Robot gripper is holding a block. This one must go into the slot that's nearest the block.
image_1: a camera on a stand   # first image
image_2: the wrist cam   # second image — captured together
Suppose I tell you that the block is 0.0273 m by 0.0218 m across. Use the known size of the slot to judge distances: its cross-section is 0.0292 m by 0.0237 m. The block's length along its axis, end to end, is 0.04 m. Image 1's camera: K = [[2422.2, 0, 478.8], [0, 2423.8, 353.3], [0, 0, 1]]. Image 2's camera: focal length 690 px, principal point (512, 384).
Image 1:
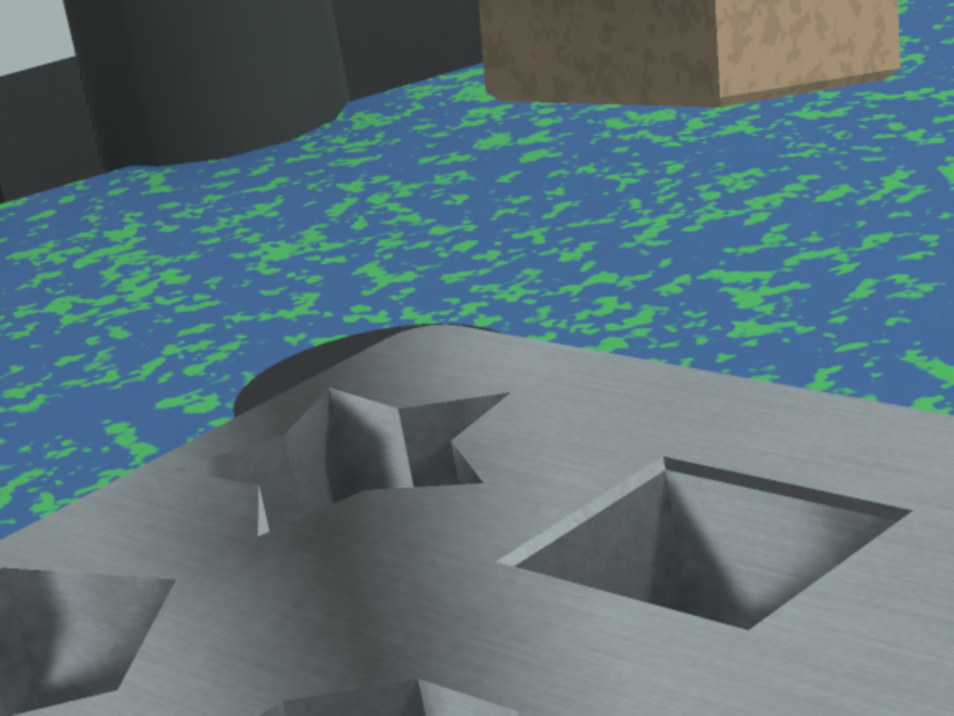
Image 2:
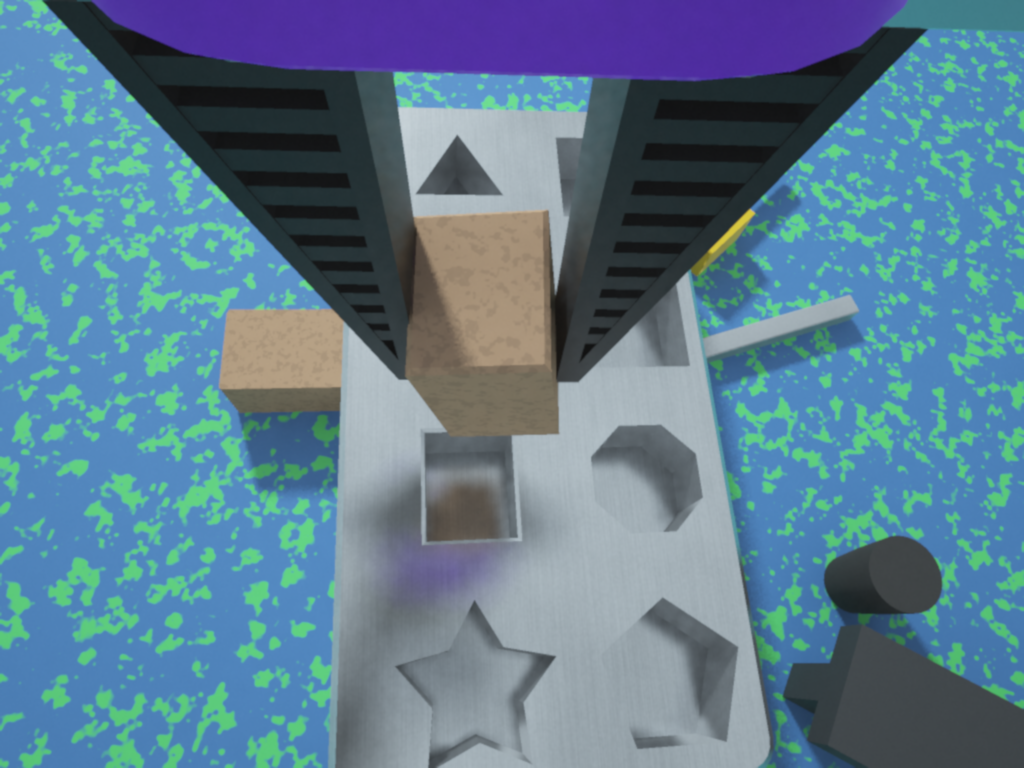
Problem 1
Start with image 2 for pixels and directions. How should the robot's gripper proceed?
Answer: Swing the block's back end 10° right and 6° to the far side, pivoting on its bottom. Twist it 3° counterclockwise, as seen from its back end. Move the block 2.9 mm left and 12.7 mm to the near side. Then guide it straight in.
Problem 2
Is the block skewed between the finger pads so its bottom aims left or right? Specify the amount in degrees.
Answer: right, 8°
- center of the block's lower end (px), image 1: (690, 90)
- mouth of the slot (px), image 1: (702, 536)
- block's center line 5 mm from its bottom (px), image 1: (686, 31)
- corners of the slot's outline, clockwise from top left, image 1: (509, 559), (664, 461), (899, 512), (746, 623)
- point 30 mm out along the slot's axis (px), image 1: (657, 244)
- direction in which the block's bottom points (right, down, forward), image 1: [0.07, 0.98, 0.19]
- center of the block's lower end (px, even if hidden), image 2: (505, 372)
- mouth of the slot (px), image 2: (470, 483)
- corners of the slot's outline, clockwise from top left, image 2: (424, 431), (511, 429), (518, 537), (425, 541)
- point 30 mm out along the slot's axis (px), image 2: (475, 451)
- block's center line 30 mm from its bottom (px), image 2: (486, 313)
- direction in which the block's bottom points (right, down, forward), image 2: [0.10, 0.31, 0.95]
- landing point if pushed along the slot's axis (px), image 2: (490, 440)
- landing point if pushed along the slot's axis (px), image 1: (762, 587)
